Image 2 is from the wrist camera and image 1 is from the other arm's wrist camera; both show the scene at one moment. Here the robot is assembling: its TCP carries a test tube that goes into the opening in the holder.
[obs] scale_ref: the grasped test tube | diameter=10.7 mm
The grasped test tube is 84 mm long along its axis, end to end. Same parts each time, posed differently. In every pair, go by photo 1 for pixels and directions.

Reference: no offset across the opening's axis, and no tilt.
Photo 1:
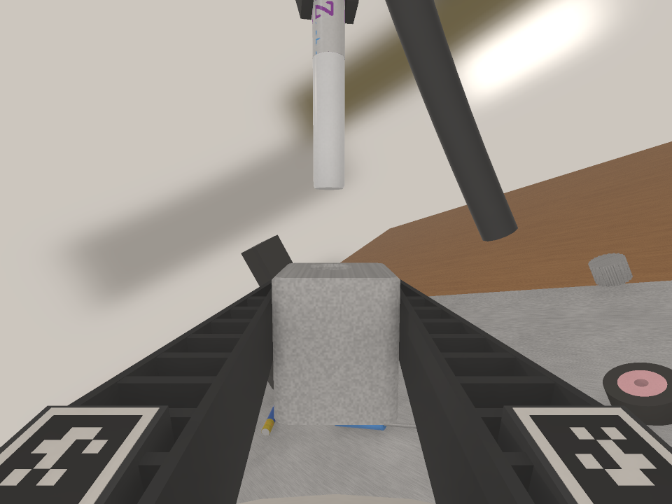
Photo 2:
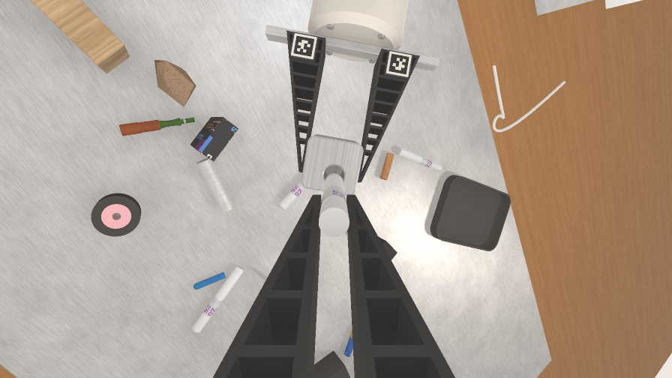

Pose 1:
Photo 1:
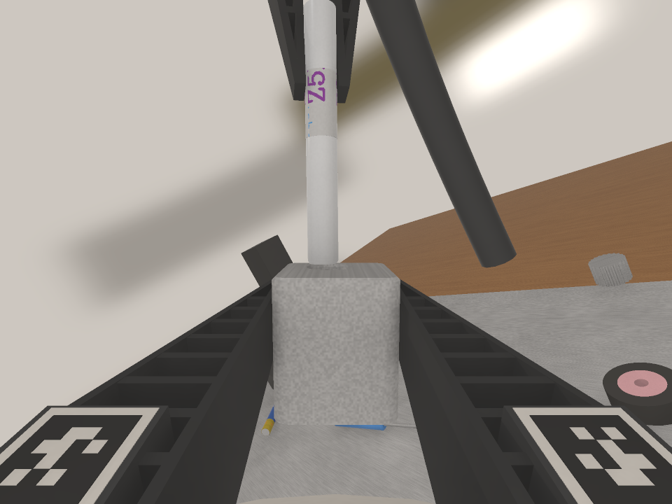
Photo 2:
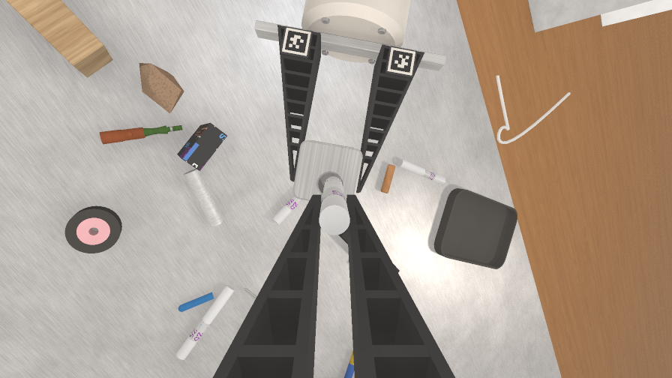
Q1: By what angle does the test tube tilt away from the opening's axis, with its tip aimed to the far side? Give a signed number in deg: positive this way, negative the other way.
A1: -1
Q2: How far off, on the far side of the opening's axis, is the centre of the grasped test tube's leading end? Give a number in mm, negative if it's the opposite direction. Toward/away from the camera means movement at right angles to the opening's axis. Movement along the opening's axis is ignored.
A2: -0.3
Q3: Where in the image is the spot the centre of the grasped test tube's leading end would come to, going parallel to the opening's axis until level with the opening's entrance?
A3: (323, 266)
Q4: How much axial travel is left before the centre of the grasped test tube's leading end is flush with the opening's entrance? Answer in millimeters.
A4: 1.3 mm

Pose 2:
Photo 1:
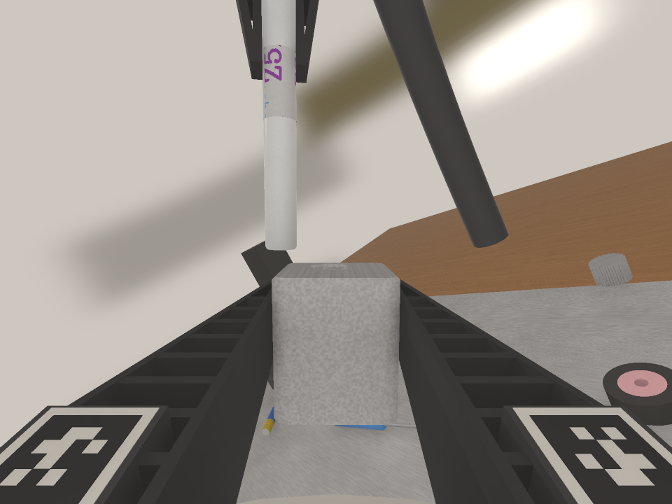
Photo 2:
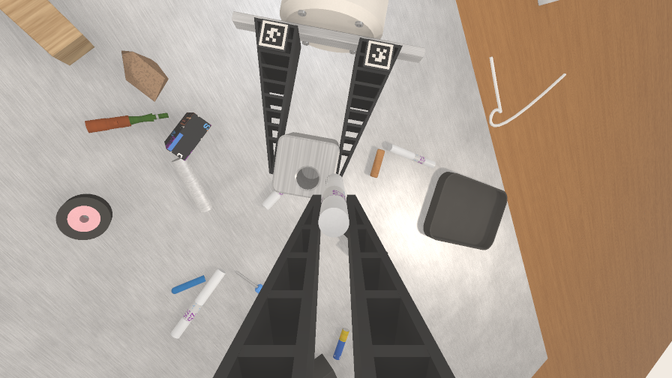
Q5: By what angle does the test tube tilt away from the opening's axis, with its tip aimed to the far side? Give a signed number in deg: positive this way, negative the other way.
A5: +1
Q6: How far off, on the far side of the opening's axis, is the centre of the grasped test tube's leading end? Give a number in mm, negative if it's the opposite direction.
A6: -0.5
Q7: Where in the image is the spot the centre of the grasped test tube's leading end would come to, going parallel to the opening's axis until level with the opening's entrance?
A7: (281, 267)
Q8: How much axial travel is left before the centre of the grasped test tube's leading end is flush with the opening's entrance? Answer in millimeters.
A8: 6.5 mm
